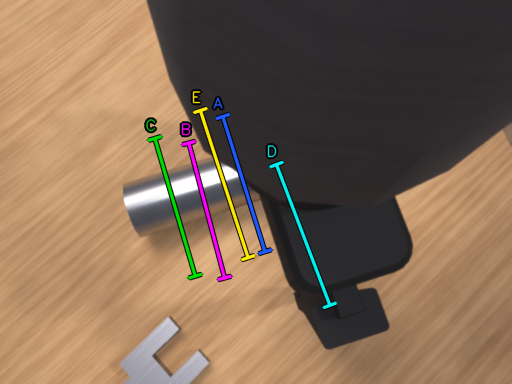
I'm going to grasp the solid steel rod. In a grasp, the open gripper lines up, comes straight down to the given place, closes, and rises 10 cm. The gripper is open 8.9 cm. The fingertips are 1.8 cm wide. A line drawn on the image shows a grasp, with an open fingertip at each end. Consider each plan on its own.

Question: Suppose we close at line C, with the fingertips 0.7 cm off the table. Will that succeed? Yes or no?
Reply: Yes

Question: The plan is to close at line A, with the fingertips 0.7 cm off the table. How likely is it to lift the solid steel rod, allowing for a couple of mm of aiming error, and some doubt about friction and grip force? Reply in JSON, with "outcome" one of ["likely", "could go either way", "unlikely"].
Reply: {"outcome": "likely"}
